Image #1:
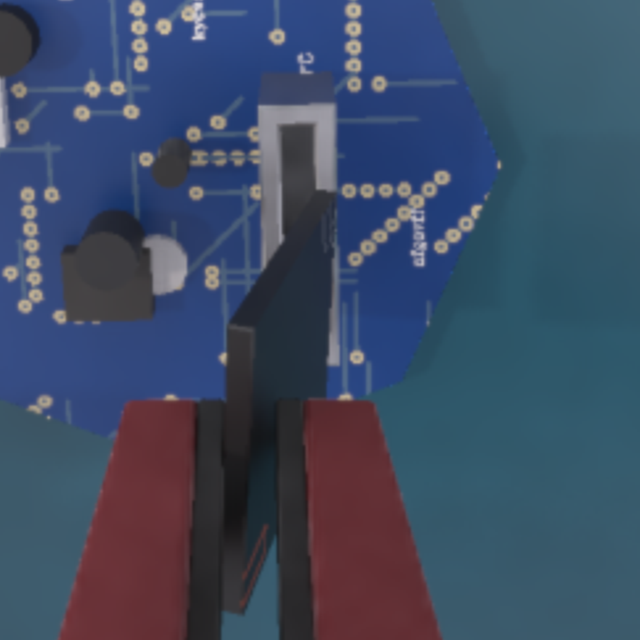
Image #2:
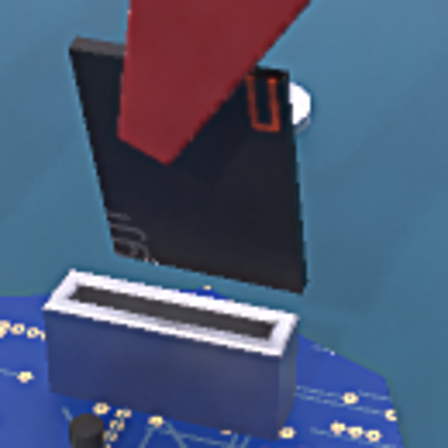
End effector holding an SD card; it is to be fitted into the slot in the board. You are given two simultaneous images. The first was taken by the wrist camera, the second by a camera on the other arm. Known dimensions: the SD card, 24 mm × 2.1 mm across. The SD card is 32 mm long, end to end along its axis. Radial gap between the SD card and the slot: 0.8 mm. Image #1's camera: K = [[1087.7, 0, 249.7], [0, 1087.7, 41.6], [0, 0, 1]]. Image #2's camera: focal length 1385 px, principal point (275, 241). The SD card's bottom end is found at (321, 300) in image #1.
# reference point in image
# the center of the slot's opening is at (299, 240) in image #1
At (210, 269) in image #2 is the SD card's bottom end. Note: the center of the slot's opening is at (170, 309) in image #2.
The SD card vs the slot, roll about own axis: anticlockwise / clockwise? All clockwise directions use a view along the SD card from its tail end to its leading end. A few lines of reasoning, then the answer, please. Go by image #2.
Across its leading end, its midline runs from (119, 250) to (305, 289)
Matched to the slot, that would run from (117, 254) to (306, 285)
So it's rolled about 3° clockwise
Answer: Clockwise
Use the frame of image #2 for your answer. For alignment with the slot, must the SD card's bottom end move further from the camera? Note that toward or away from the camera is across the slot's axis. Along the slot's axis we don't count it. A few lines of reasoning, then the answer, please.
Image #2: leading end at (210, 269), slot at (170, 309)
Image #1: leading end at (321, 300), slot at (299, 240)
Let g be the gap along the axis, d the offset away from image #2's camera, and s the offset to the right in image #2
s ≈ 4.8 mm
In image #2 it looks 4.6 mm out along the axis: 0.8 g + 0.6 d - 0.01 s = 4.6
In image #1 it looks 2.3 mm across the axis (right is positive): 0.94 d + 0.35 s = 2.3
Solving: g = 5.3 mm, d = 0.7 mm
Answer: No
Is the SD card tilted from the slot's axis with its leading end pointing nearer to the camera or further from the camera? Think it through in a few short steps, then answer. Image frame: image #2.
If it were straight, the SD card would be seen about 55° from end-on
It's seen about 44° from end-on
Its tail end leans 55 - 44 = 11° nearer to the camera, so its leading end points further from the camera
Answer: Further
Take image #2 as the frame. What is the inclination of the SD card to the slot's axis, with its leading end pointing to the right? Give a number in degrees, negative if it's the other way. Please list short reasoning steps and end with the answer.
Leading end at (210, 269)
20 mm back along its center line: (190, 144)
If it were straight, that would be at (210, 122)
The difference has a component of 20.6 px to the left
At about 9.06 px/mm, that's 20.6 / 9.06 = 2.3 mm
Its tail end leans asin(2.3 / 20) = 7° that way, so its leading end points to the right
Answer: +7
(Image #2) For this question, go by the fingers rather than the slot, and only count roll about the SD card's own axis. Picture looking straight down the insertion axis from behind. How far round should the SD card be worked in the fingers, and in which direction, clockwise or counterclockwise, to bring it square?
2° counterclockwise
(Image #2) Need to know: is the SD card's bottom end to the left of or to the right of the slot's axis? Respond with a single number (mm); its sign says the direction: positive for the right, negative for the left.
+4.8
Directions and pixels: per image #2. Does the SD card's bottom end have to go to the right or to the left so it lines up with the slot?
Left
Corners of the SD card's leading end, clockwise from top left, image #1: (317, 188), (337, 191), (326, 408), (306, 405)
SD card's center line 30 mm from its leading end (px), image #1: (242, 460)
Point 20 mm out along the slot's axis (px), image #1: (300, 331)
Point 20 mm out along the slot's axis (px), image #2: (168, 167)
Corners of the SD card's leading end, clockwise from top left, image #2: (122, 244), (307, 283), (302, 295), (115, 256)
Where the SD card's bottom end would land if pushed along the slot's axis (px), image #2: (210, 305)
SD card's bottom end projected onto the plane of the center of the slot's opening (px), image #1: (320, 277)
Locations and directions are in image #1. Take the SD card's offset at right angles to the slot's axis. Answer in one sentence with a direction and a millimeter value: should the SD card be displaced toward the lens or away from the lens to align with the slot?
It should be displaced 4.3 mm toward the lens.
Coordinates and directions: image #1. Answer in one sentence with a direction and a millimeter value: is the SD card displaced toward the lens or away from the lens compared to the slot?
It is displaced 4.3 mm away from the lens.
